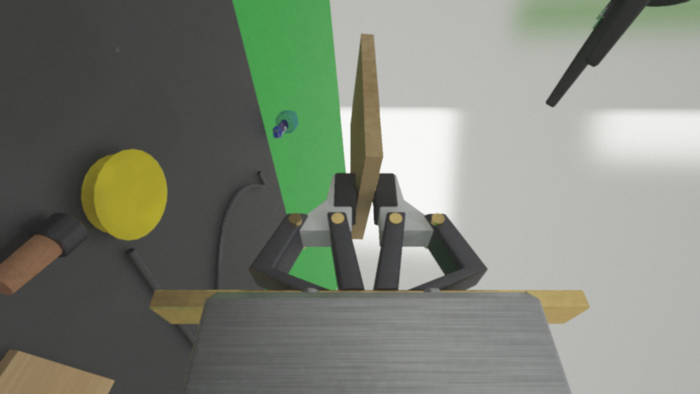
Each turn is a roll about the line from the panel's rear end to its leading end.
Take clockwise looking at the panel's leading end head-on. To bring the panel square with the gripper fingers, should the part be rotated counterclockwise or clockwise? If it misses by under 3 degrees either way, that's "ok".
Clockwise
